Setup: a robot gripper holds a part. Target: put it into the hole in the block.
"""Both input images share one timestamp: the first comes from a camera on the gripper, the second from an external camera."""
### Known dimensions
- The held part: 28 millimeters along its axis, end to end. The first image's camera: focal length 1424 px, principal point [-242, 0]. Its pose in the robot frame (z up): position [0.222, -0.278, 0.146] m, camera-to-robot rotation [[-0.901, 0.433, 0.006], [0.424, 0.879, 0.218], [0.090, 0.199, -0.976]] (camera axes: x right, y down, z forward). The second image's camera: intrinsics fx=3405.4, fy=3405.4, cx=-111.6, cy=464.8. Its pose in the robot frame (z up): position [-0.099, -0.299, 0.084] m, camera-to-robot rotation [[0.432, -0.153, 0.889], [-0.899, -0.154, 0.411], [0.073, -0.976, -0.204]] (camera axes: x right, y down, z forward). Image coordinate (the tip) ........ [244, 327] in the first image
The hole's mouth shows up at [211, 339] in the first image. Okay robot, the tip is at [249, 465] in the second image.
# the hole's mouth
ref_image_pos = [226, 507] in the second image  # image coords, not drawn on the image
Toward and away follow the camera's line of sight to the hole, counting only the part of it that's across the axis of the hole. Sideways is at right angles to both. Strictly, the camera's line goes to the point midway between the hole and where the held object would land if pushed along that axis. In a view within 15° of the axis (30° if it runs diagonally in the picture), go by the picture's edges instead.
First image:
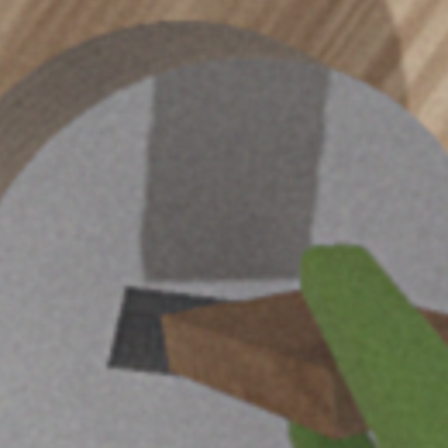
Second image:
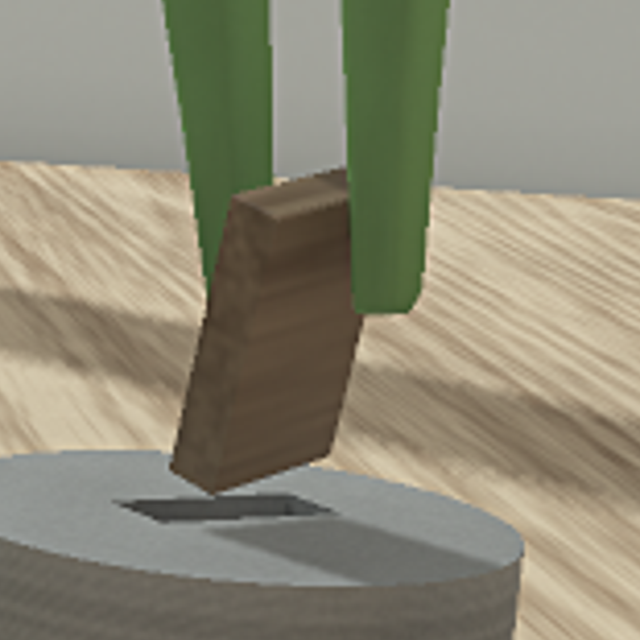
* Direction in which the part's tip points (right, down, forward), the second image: [-0.16, 0.88, 0.45]
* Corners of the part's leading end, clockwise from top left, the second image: [168, 471], [285, 433], [329, 458], [212, 498]
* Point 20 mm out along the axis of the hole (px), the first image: [304, 439]

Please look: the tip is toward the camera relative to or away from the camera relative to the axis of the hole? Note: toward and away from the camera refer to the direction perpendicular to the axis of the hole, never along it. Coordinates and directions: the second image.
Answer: Toward

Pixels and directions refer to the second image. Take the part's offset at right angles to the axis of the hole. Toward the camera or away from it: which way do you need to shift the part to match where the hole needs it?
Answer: Away
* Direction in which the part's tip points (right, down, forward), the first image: [-0.18, 0.07, 0.98]

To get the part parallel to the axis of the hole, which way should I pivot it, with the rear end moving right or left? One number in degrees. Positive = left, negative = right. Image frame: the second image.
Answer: 7.1

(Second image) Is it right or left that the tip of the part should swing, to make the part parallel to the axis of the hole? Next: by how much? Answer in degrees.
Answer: Right, 7.1°
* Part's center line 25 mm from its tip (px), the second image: [309, 218]
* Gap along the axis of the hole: 4.9 mm
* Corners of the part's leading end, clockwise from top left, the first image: [160, 314], [318, 284], [327, 339], [169, 371]

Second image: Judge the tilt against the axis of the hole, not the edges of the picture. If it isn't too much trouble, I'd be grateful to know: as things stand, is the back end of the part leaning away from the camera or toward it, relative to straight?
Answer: Toward

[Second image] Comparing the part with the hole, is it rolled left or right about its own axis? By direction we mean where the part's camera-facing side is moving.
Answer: Right

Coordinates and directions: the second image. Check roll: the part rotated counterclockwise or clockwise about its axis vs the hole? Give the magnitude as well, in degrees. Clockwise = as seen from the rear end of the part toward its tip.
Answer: Counterclockwise, 16.3°
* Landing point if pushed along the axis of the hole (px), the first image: [224, 306]

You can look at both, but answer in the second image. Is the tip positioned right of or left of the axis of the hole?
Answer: Right

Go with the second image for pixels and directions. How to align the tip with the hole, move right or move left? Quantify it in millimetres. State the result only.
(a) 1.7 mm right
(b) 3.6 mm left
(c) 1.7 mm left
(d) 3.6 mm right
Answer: c
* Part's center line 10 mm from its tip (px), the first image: [302, 345]
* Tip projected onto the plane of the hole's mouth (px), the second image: [244, 516]

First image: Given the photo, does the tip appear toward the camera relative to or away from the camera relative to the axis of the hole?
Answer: Toward

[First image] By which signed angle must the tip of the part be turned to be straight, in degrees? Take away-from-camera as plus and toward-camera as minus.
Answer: -7.4°

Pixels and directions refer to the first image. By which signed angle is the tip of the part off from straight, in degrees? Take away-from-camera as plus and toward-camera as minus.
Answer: +7.4°
